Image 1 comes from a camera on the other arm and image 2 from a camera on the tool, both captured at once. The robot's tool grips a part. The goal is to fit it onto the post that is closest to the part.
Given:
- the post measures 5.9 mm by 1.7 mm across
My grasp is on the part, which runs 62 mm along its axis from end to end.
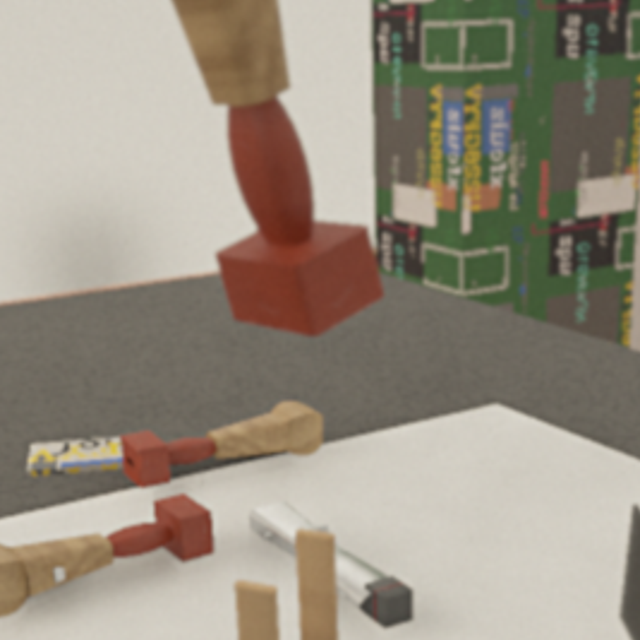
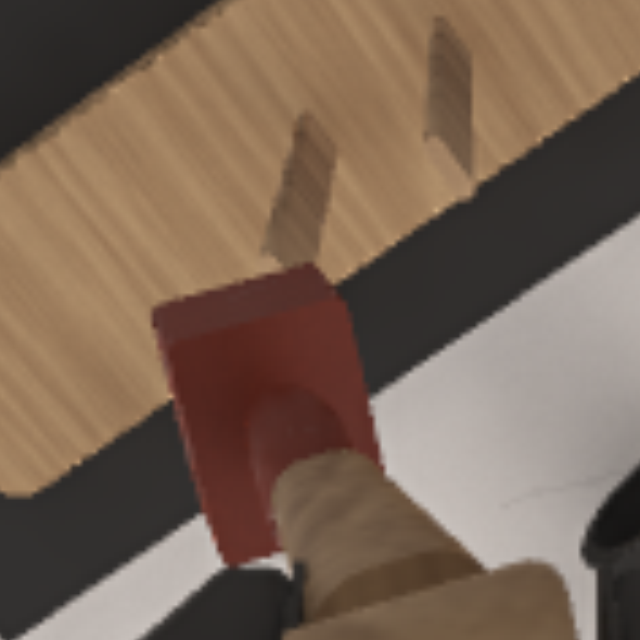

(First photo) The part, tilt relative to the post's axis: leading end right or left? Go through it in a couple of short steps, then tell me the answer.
Leading end at (308, 309)
30 mm back along its center line: (243, 66)
If it were straight, that would be at (298, 54)
The difference has a component of 54.7 px left
At about 8.73 px/mm, that's 54.7 / 8.73 = 6.3 mm
Its tail end leans asin(6.3 / 30) = 12° that way, so its leading end points right
So: right
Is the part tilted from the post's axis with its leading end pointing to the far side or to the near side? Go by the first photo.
far side
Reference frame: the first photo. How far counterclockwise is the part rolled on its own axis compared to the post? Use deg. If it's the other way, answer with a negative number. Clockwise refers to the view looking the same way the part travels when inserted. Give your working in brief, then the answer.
Across its leading end, its midline runs from (271, 330) to (343, 289)
Matched to the post, that would run from (287, 330) to (327, 288)
So it's rolled about 24° clockwise
So: -24
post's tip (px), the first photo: (314, 533)
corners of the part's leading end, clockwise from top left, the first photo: (231, 321), (301, 282), (388, 296), (315, 339)
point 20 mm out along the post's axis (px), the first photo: (309, 390)
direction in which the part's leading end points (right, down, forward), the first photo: [0.25, 0.85, 0.46]
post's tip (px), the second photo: (282, 284)
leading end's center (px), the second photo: (260, 391)
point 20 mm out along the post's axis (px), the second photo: (264, 363)
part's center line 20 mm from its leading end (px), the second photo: (314, 491)
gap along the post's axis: 31.2 mm
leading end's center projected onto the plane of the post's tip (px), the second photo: (290, 264)
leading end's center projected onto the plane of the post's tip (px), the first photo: (317, 538)
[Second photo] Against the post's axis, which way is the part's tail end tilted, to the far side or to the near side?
near side
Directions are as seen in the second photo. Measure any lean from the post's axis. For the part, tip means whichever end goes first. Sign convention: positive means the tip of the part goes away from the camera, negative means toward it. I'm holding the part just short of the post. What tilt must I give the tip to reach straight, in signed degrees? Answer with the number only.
-5
